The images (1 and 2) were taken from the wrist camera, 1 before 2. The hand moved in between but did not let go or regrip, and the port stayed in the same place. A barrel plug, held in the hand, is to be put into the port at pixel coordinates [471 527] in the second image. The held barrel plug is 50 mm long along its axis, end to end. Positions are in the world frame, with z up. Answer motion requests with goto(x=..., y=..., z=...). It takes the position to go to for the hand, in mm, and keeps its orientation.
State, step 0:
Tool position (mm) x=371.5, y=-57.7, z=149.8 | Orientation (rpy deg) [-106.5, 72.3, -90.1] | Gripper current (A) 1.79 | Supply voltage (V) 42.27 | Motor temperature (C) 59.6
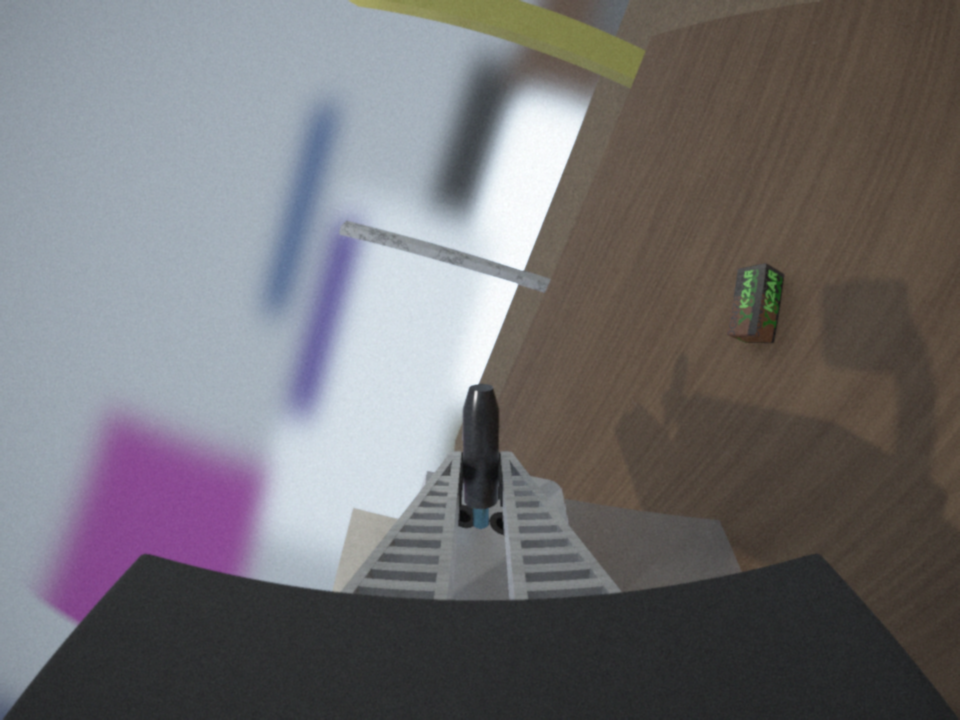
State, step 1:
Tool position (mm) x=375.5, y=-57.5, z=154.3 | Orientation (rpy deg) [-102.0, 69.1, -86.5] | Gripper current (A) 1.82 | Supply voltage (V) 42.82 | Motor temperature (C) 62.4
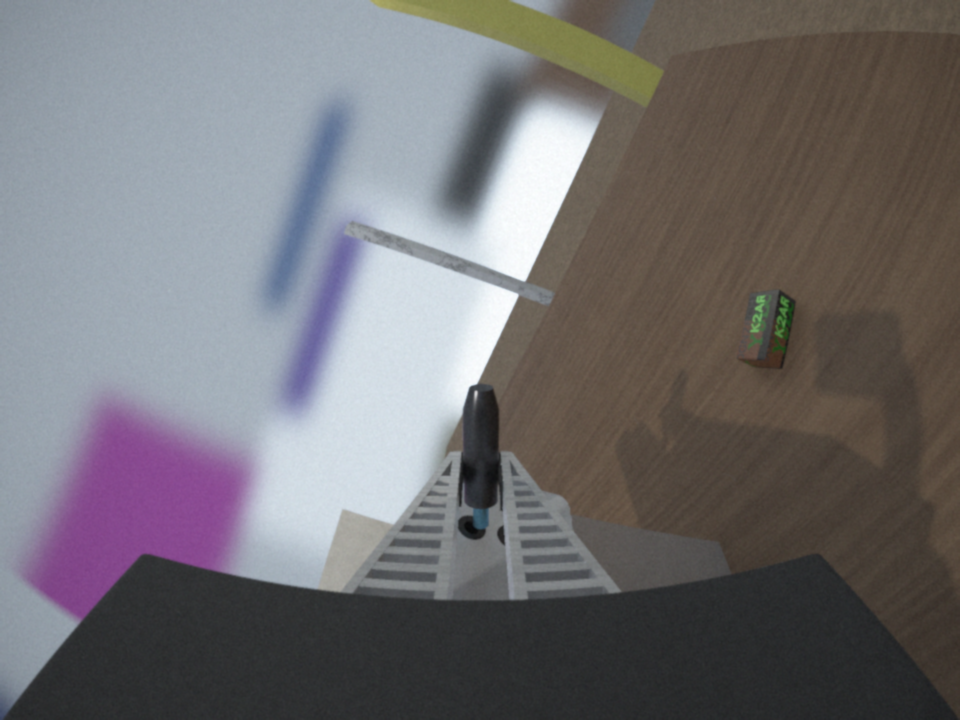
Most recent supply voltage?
42.82 V

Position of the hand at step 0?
x=371.5, y=-57.7, z=149.8

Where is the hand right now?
x=375.5, y=-57.5, z=154.3
